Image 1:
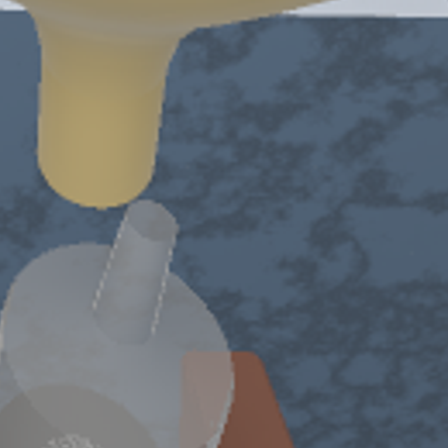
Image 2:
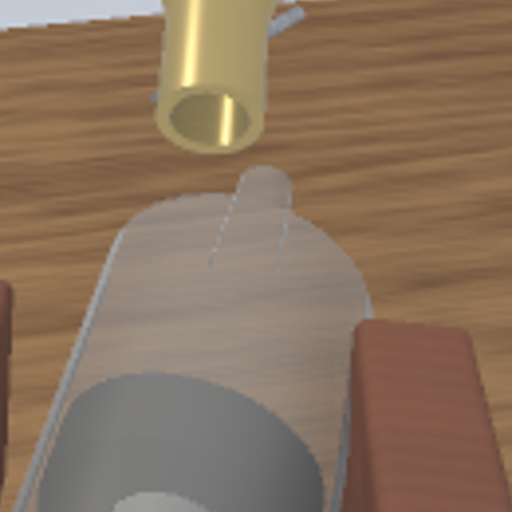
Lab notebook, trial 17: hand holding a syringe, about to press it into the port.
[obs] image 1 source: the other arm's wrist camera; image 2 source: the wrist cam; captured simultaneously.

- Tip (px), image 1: (151, 220)
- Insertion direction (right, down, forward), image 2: [0.15, -0.70, 0.70]
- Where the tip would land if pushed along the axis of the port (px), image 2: (268, 120)
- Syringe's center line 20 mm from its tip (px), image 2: (223, 341)
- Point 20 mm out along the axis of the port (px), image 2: (197, 294)
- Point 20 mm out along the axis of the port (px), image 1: (83, 291)
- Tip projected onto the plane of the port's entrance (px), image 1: (159, 162)

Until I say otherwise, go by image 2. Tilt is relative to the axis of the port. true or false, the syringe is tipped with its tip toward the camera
false

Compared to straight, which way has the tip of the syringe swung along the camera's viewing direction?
Away from the camera
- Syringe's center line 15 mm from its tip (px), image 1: (116, 343)
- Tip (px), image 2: (266, 185)

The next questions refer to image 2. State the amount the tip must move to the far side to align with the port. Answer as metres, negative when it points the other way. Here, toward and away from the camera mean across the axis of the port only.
0.0005

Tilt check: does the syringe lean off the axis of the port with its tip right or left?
Right

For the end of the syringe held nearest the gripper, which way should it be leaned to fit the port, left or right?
right
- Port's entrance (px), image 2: (209, 119)
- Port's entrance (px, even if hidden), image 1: (95, 154)

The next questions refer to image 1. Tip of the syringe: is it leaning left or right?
Right.

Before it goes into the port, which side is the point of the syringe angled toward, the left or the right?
It's angled toward the right.
